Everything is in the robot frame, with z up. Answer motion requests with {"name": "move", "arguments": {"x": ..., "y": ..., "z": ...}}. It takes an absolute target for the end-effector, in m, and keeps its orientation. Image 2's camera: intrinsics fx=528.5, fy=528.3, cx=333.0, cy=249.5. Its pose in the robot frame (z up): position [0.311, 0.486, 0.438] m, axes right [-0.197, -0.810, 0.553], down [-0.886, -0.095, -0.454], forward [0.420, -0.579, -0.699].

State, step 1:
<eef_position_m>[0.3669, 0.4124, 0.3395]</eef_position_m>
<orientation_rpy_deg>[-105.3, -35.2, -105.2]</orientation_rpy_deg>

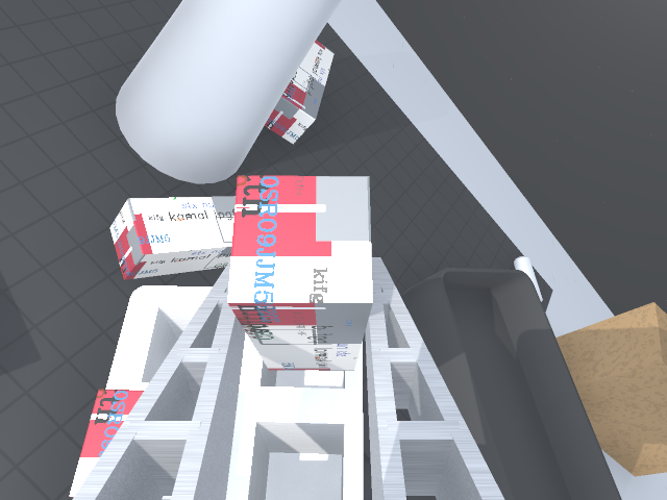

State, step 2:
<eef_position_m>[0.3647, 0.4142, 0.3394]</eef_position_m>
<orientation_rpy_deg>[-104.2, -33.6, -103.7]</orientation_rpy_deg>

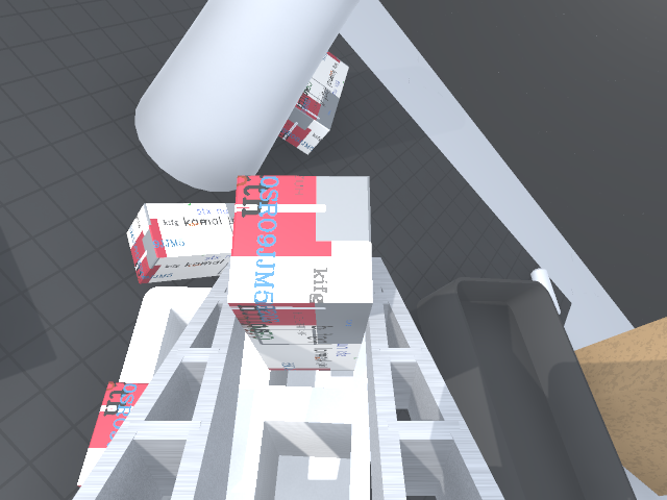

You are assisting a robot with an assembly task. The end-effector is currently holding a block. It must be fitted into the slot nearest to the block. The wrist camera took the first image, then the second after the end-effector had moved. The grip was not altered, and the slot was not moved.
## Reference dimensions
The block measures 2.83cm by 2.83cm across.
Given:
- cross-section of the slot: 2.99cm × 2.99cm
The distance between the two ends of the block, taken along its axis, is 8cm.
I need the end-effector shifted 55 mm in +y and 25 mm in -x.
{"name": "move", "arguments": {"x": 0.3397, "y": 0.4692, "z": 0.3394}}

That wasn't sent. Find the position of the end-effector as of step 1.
[0.3669, 0.4124, 0.3395]

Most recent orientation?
[-104.2, -33.6, -103.7]
